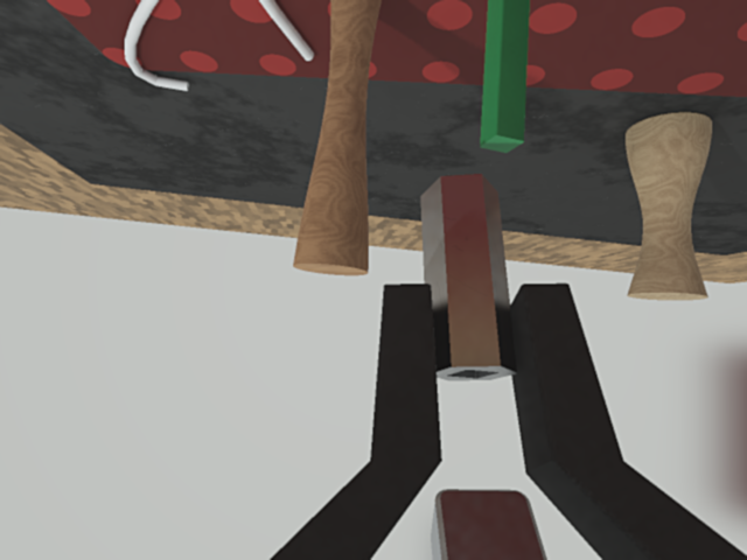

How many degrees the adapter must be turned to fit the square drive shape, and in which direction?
7° counterclockwise

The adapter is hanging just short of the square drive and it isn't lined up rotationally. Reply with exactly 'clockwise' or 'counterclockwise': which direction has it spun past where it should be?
clockwise

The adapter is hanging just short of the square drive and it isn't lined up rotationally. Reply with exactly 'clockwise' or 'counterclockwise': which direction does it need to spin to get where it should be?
counterclockwise

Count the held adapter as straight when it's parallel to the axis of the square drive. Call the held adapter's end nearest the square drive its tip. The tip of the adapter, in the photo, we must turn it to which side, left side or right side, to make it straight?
right

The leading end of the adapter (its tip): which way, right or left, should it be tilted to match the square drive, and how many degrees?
Right, 7°

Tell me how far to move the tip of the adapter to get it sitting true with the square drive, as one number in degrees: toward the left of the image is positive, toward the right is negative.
-7°

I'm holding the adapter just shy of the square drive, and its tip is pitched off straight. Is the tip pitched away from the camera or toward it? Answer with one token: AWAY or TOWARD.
AWAY

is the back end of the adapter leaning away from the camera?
no

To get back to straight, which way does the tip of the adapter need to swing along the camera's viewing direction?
Toward the camera

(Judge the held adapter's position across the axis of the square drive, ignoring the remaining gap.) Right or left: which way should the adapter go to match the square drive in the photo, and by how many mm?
Right, 7.8 mm

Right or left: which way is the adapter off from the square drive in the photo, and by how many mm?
Left, 7.8 mm

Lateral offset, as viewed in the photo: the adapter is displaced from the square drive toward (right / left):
Left
